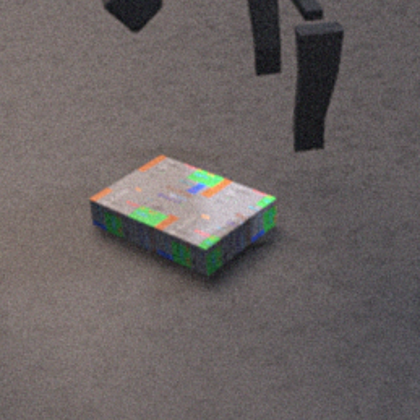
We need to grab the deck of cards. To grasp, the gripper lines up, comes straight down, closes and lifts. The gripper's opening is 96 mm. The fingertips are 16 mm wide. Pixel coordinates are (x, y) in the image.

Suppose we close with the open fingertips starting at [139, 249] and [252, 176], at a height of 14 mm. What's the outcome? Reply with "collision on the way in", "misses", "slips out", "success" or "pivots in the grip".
success
